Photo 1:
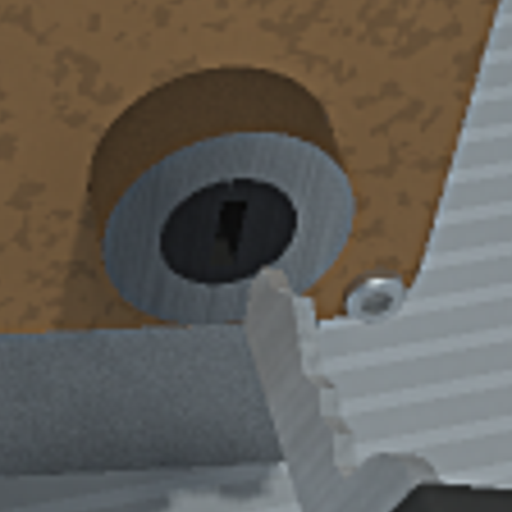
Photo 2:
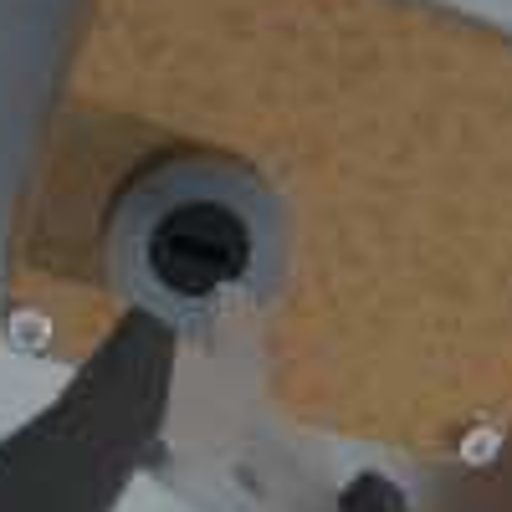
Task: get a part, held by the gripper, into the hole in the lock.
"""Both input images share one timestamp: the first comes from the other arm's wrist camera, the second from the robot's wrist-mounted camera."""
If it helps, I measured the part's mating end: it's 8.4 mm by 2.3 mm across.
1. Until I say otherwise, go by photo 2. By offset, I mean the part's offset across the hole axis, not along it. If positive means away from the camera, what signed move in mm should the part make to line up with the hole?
-4 mm
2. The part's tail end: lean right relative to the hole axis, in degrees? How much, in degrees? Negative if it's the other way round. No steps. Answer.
-9
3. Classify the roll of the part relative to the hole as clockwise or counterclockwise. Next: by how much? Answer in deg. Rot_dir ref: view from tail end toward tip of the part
Clockwise, 19°
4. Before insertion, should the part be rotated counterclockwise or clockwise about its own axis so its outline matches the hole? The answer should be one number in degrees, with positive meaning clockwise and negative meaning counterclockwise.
-19
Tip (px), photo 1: (266, 277)
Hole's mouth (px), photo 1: (228, 232)
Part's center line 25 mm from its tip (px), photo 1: (332, 483)
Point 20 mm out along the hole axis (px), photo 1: (265, 371)
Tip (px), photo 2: (241, 295)
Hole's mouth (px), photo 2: (199, 249)
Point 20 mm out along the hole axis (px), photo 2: (217, 303)
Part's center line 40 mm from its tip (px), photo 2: (238, 454)
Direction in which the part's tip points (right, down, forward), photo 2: [-0.01, -0.45, 0.89]
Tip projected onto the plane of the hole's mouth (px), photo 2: (228, 265)
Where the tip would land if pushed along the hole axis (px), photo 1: (244, 197)
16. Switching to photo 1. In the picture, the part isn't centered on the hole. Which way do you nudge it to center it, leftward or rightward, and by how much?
Leftward, 3 mm
